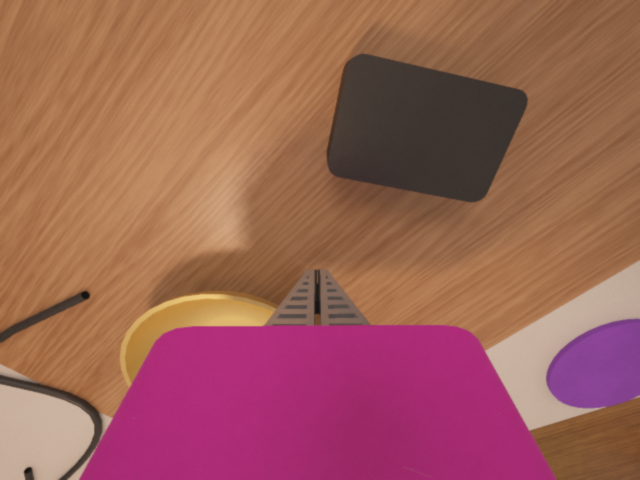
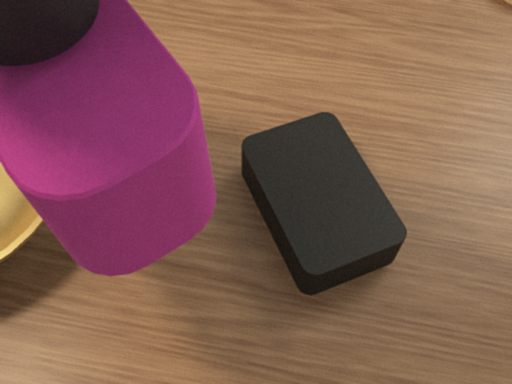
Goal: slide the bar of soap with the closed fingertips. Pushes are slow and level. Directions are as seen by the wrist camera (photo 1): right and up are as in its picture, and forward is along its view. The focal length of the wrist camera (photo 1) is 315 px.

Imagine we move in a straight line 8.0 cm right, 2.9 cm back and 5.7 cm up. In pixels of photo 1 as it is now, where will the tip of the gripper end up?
(476, 169)

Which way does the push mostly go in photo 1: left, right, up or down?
right

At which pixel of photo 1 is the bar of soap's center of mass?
(416, 131)

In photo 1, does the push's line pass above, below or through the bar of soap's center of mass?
Below it

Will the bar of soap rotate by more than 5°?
Yes.

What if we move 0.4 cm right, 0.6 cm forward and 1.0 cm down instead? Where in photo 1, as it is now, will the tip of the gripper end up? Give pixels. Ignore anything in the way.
(323, 290)

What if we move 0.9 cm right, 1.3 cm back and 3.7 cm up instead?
(334, 211)
